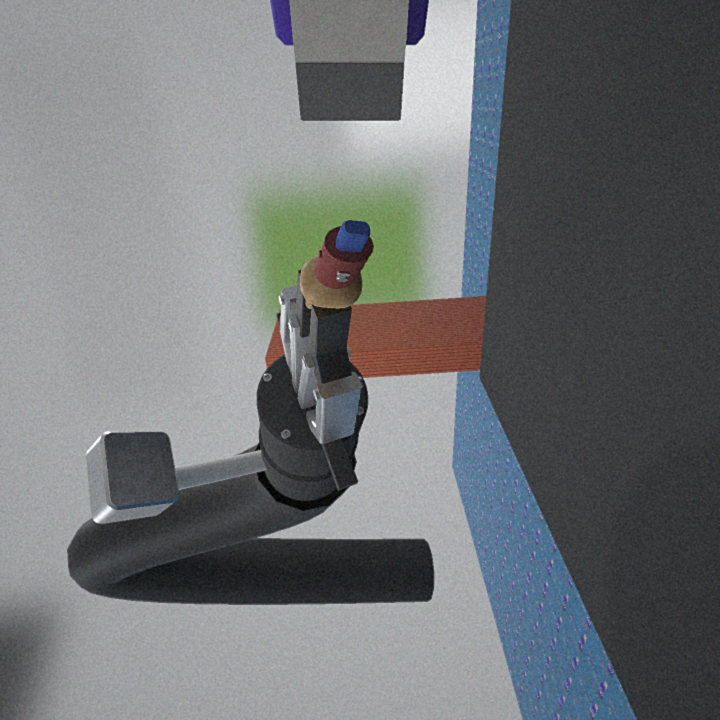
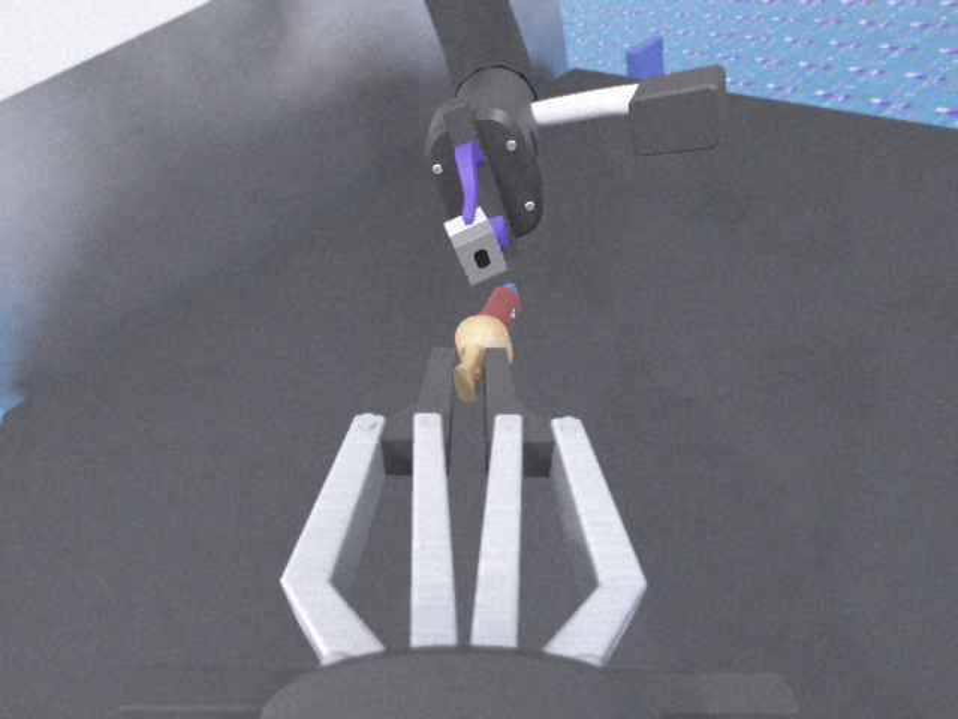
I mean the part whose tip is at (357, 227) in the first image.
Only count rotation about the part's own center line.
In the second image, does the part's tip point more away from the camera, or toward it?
Away
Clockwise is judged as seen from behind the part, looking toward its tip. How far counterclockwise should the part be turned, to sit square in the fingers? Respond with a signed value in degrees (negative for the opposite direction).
-17
